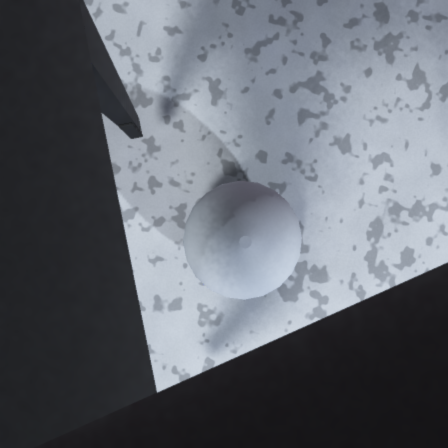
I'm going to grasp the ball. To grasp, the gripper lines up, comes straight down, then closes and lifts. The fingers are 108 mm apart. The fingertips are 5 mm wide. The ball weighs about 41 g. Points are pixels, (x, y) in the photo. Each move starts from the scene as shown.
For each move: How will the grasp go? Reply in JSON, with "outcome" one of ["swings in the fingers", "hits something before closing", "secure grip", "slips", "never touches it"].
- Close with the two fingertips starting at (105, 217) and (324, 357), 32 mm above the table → {"outcome": "slips"}
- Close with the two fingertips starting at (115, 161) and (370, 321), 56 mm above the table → {"outcome": "never touches it"}
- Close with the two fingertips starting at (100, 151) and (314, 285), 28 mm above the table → {"outcome": "secure grip"}
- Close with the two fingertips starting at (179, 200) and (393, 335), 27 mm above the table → {"outcome": "secure grip"}
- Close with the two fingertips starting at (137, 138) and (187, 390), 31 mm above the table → {"outcome": "never touches it"}
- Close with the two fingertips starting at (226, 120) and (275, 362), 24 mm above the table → {"outcome": "secure grip"}
